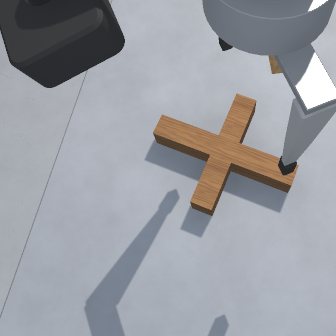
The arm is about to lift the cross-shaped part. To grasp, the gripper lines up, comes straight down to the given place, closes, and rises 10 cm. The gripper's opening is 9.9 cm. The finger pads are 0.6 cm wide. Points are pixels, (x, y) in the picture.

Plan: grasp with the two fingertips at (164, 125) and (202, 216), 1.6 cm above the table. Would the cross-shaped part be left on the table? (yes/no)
yes
